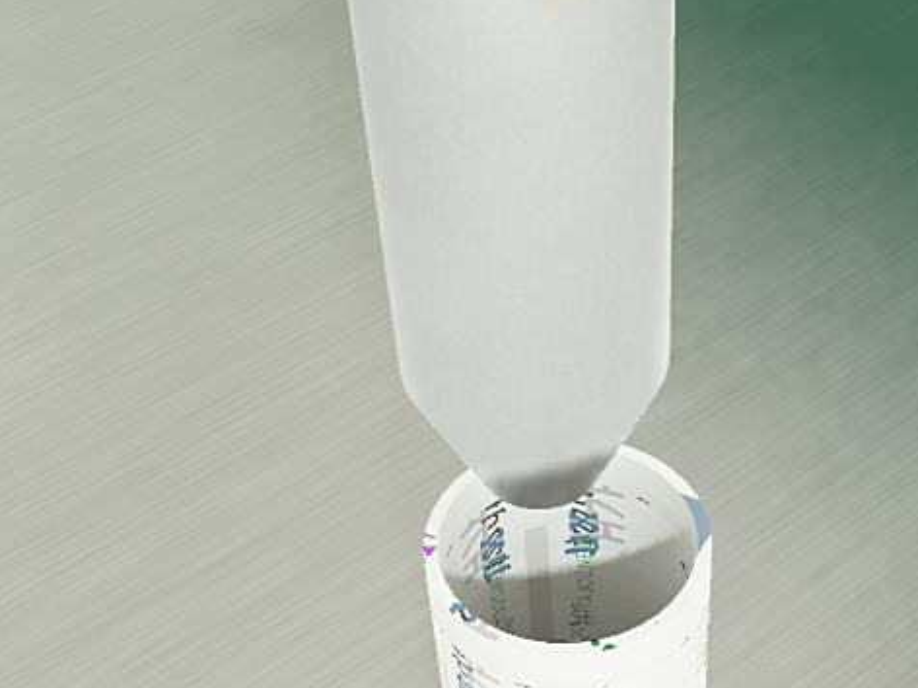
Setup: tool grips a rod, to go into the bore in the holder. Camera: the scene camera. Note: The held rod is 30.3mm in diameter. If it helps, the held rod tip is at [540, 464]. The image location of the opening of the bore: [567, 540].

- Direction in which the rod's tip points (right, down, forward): [0.05, 0.70, 0.71]
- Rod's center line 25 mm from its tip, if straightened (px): [531, 306]
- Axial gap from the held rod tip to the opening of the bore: 10.9 mm
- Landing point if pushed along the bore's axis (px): [544, 525]
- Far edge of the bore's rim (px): [561, 447]
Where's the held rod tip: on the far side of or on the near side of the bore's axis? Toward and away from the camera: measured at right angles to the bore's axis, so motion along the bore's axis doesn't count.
Far side
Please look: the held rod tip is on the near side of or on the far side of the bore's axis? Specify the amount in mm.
Far side, 2.6 mm
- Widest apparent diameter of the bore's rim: 259 px
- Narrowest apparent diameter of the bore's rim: 195 px
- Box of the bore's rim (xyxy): [438, 447, 697, 643]
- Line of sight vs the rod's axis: 44 degrees
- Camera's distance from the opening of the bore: 21.1 cm
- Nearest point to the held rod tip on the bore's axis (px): [564, 479]
